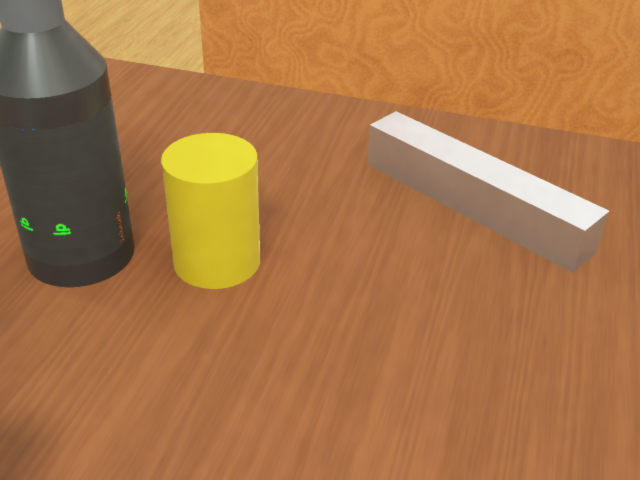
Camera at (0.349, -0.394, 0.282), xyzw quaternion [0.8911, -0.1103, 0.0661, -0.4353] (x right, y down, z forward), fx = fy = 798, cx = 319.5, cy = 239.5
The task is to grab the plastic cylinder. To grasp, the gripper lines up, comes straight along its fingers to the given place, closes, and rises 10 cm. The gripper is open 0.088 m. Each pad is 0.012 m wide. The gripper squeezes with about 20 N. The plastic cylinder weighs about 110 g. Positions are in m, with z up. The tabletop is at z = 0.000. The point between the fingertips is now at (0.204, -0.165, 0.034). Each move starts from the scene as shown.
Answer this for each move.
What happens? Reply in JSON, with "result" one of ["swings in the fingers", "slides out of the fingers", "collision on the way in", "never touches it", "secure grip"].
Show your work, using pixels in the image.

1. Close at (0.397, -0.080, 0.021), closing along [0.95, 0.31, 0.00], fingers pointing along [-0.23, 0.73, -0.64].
Open fingertips: (163, 294) and (315, 237)
Their height above the table: 0.021 m
Way in: clear.
Between the pads: nothing. They close 0.007 m short of it.
Answer: {"result": "never touches it"}

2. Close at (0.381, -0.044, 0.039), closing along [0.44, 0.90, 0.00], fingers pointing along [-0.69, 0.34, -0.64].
Open fingertips: (172, 249) and (225, 156)
Their height above the table: 0.039 m
Way in: clear.
The fingers overlap it by 0.042 m from their tips.
Width at the pads: 0.047 m
Once gripped, the pads press on it head-on.
Weight: about 110 g
Center of mass: (213, 211)
The pads can hold that.
Answer: {"result": "secure grip"}

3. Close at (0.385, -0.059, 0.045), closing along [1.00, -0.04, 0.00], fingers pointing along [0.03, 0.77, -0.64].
Open fingertips: (124, 214) and (296, 195)
Their height above the table: 0.045 m
Way in: clear.
The fingers overlap it by 0.023 m from their tips.
Width at the pads: 0.045 m
Once gripped, the pads press on it about 20° from head-on.
Weight: about 110 g
Center of mass: (213, 211)
The pads can hold that.
Answer: {"result": "secure grip"}
